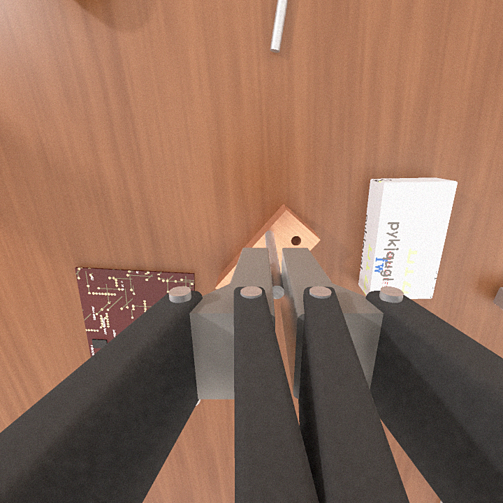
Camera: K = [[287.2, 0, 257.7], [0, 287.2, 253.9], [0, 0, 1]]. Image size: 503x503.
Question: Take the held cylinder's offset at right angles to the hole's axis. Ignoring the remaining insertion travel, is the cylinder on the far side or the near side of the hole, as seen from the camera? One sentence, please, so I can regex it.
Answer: It is on the near side.
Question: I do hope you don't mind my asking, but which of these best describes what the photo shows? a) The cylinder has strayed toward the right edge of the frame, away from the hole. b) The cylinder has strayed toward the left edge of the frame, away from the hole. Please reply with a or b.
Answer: b
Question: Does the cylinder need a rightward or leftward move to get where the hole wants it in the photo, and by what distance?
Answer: Rightward, 12.6 mm
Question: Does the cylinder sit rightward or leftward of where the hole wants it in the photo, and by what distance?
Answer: Leftward, 12.6 mm
